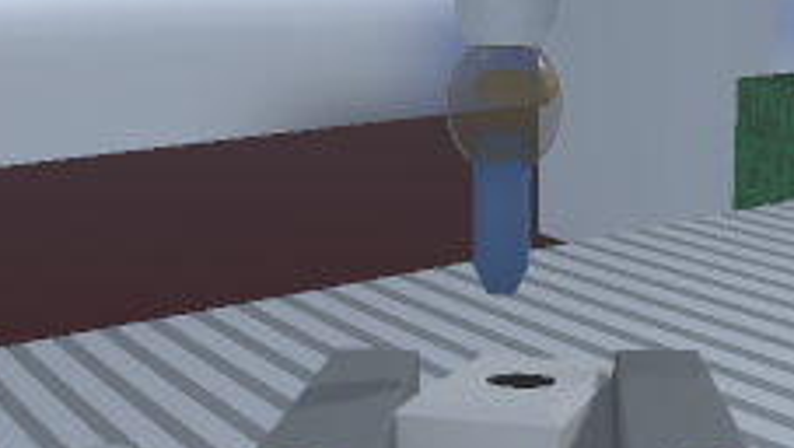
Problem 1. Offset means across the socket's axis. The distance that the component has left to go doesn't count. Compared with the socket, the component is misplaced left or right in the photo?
Left
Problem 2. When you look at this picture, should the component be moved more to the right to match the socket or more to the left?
right
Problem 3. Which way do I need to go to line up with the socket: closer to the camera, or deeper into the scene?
Closer to the camera.
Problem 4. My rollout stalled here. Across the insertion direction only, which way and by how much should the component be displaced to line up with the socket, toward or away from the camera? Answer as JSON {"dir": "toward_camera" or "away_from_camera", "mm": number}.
{"dir": "toward_camera", "mm": 2.5}
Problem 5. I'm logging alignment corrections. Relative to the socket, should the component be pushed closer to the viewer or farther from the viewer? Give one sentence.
It should be pushed closer to the viewer.
